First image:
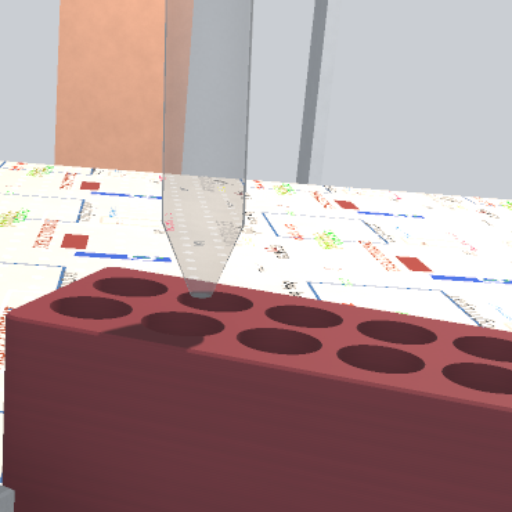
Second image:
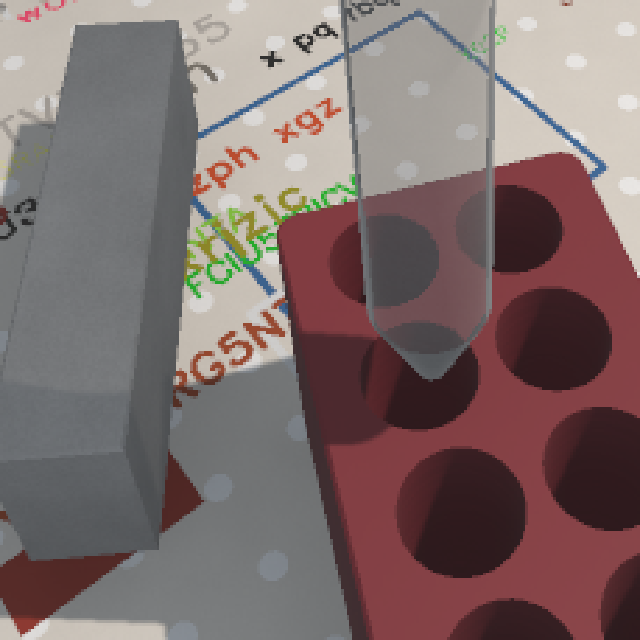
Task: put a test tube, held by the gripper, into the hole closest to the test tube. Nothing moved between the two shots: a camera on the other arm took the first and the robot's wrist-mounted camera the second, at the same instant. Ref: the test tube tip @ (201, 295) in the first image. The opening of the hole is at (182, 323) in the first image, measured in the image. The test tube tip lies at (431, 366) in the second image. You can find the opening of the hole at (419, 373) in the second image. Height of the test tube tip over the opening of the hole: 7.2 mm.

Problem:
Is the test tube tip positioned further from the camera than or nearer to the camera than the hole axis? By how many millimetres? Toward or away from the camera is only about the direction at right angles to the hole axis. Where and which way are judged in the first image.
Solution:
0.0 mm

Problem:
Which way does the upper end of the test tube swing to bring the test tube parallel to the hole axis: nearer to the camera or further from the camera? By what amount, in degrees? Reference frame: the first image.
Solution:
1.2° nearer
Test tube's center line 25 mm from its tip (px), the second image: (427, 266)
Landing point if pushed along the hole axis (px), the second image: (432, 390)
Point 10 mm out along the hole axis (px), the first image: (186, 282)
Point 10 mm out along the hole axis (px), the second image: (418, 340)
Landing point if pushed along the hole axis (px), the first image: (198, 324)
